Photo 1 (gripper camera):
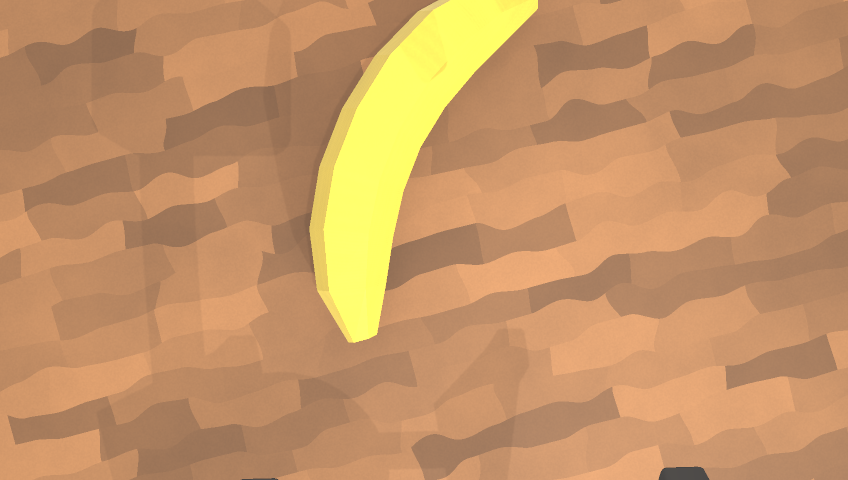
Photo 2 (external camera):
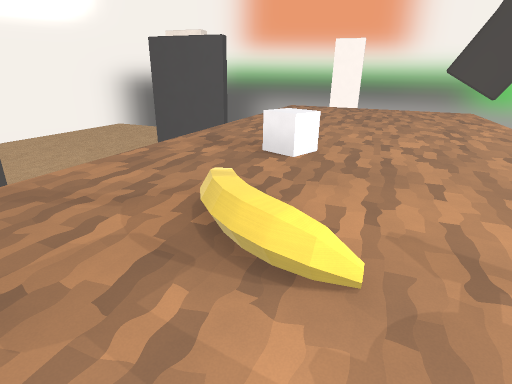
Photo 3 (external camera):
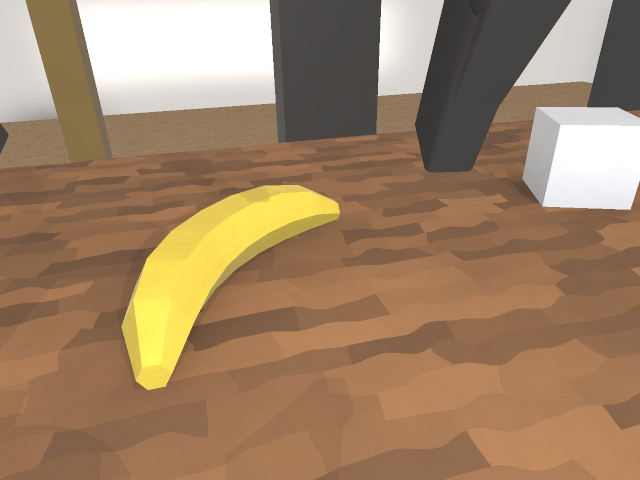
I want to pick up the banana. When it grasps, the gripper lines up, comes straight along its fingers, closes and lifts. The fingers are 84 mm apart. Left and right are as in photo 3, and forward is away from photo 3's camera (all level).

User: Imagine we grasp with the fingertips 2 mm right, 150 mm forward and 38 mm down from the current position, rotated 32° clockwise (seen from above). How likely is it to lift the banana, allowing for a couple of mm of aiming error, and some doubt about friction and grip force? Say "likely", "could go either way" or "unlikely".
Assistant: unlikely
